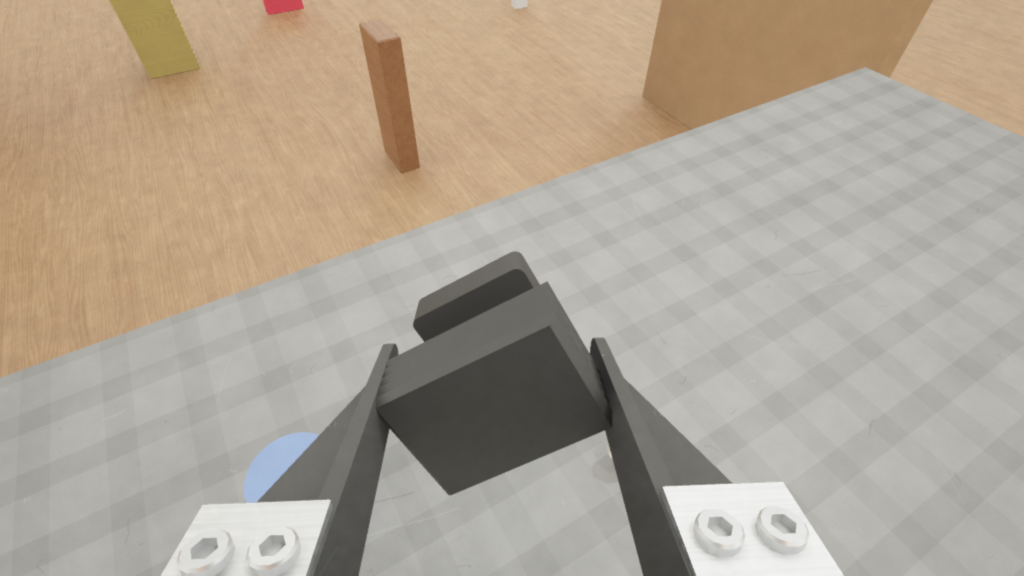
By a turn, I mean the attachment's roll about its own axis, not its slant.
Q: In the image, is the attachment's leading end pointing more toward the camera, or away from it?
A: away
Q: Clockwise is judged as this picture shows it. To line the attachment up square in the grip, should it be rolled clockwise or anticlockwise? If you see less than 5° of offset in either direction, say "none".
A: clockwise
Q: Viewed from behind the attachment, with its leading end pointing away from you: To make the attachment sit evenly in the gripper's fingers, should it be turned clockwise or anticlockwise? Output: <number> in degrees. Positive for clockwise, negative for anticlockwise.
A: 28
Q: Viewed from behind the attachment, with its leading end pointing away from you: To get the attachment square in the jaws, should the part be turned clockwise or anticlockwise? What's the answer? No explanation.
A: clockwise
